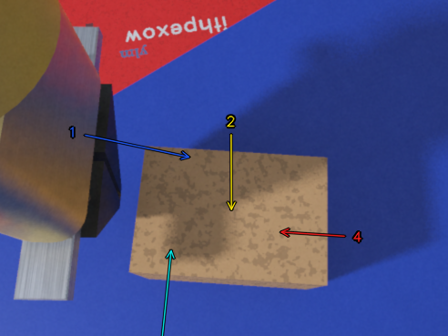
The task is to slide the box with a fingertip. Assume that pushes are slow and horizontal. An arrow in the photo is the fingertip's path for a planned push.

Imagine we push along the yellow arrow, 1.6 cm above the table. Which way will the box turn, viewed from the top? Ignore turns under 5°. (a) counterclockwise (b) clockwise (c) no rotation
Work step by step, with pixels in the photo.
The push goes from [231, 134] to [231, 209].
In the photo, it goes mostly down.
The center of mass is at [231, 222].
The push's line passes through the center of mass.
Pushing down, through the center of mass, slides it with almost no turn.
Answer: c
